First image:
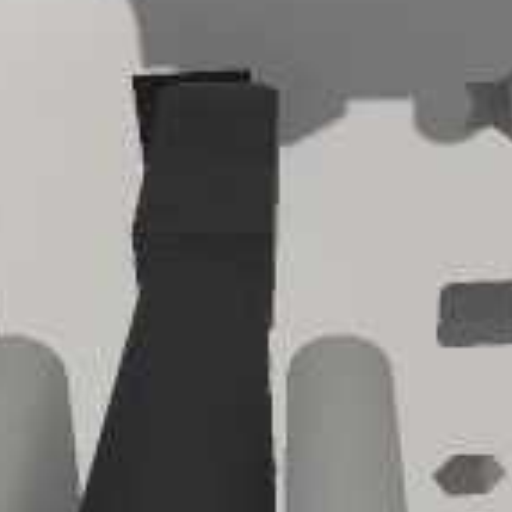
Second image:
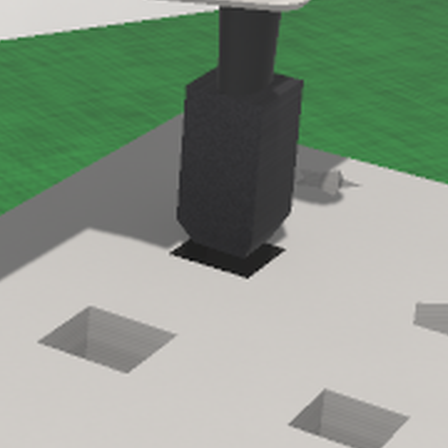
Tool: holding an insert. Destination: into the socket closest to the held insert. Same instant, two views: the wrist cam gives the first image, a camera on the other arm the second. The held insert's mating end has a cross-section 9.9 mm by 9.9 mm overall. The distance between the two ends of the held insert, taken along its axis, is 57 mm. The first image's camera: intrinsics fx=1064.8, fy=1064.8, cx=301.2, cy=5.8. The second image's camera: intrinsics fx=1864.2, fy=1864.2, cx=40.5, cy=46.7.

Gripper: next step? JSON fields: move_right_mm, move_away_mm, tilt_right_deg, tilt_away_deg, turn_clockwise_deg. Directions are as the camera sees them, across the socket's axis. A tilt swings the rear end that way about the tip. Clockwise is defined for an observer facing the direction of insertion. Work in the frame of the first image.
{"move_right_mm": -2.5, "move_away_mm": 1.1, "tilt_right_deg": 3, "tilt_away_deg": -1, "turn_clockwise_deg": -2}
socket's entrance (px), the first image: [195, 119]
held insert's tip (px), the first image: [224, 113]
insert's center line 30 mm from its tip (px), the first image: [191, 399]
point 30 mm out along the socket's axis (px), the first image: [176, 403]
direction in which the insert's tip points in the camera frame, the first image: [0.01, -0.54, 0.84]
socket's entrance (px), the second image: [227, 251]
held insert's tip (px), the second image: [232, 239]
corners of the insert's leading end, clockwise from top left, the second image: [193, 241], [220, 221], [271, 237], [243, 258]
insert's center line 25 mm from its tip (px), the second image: [248, 41]
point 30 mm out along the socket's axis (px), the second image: [253, 5]
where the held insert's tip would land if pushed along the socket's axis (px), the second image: [231, 242]
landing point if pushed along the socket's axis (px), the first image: [224, 110]
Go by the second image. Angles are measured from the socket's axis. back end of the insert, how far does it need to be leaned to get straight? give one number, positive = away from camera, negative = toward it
+3°
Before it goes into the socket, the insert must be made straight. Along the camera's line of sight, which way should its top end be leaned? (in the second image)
Away from the camera
